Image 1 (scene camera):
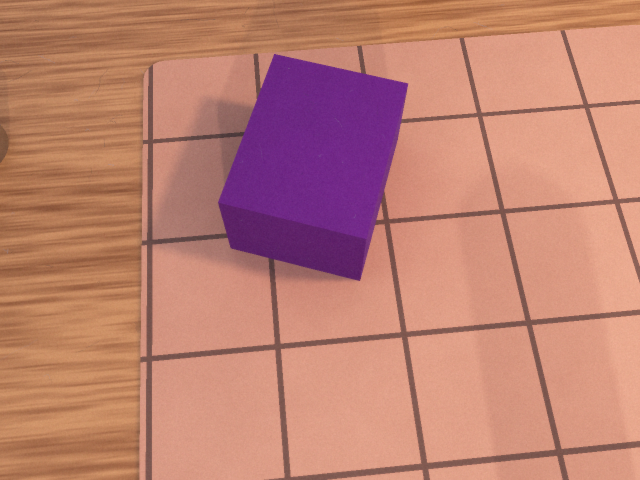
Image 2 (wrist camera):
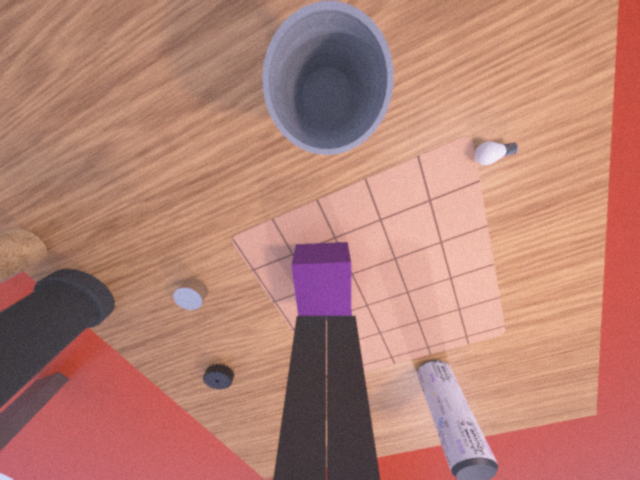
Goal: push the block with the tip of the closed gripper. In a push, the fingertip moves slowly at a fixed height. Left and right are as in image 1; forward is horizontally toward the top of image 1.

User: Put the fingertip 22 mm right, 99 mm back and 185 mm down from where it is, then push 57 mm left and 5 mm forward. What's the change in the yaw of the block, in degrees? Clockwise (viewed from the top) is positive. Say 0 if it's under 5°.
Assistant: 0
